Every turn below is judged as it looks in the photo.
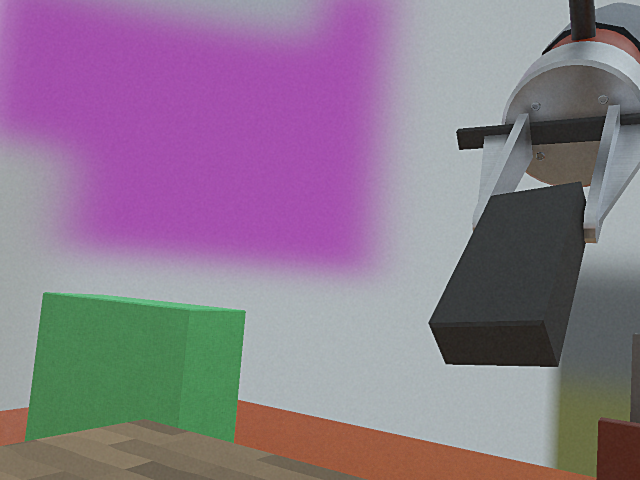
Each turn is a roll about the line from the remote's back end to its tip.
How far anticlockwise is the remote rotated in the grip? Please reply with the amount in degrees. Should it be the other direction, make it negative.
9
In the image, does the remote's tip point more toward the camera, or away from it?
Toward
